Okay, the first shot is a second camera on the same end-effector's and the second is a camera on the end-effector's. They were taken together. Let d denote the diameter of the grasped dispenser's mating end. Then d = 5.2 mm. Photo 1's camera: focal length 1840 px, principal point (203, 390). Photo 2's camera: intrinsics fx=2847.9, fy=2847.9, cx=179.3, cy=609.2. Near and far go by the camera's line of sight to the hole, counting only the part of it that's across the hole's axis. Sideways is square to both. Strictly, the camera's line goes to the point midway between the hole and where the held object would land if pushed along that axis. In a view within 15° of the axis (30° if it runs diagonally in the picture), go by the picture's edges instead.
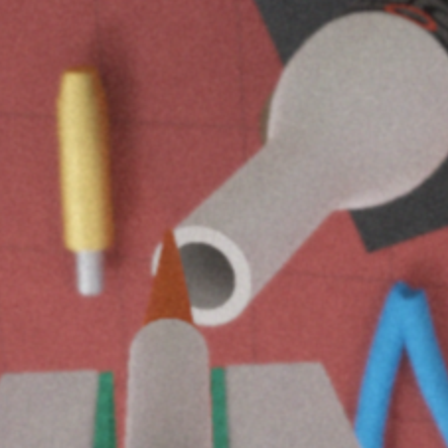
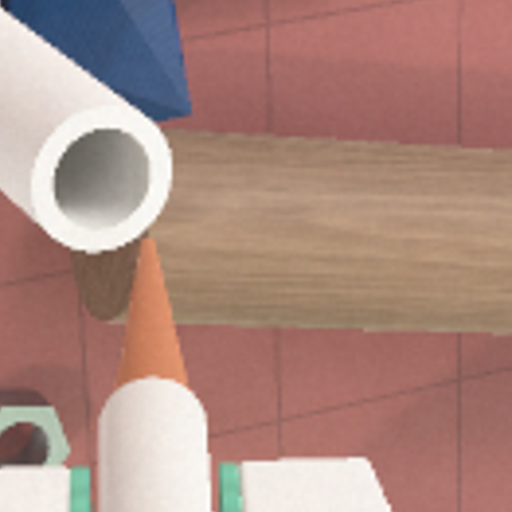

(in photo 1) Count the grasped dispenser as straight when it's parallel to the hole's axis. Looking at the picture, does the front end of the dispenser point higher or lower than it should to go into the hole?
higher
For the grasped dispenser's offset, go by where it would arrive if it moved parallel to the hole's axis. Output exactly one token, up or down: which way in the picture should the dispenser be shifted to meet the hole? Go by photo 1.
down
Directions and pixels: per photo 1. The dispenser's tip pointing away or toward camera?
away
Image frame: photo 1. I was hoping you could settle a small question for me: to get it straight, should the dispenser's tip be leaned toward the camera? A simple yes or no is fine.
Yes
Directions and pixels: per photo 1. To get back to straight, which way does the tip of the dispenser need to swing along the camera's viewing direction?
Toward the camera
